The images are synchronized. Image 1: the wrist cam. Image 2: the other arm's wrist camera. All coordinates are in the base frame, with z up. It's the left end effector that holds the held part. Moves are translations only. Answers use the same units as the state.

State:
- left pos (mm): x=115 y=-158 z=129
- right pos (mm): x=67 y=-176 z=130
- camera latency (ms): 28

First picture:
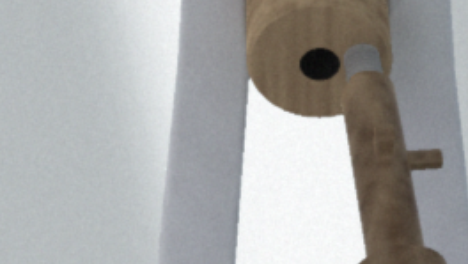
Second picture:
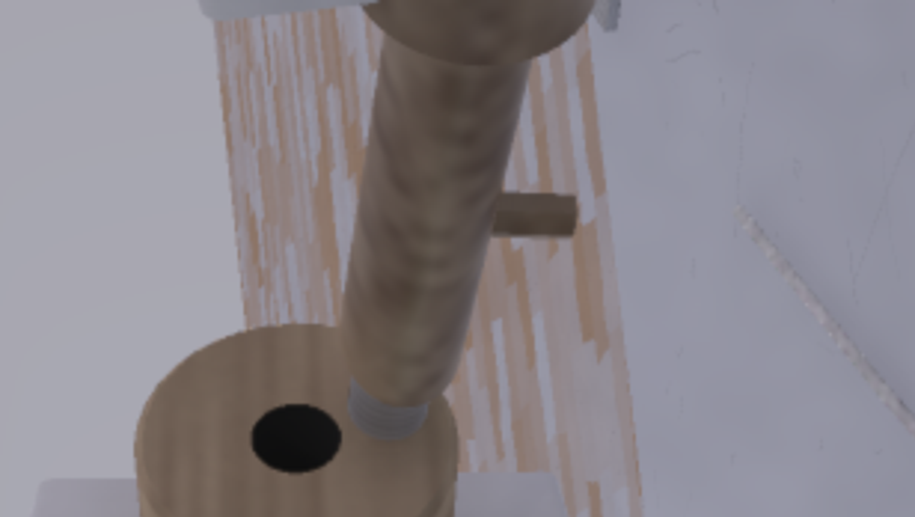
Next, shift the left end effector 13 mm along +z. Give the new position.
x=115 y=-158 z=142
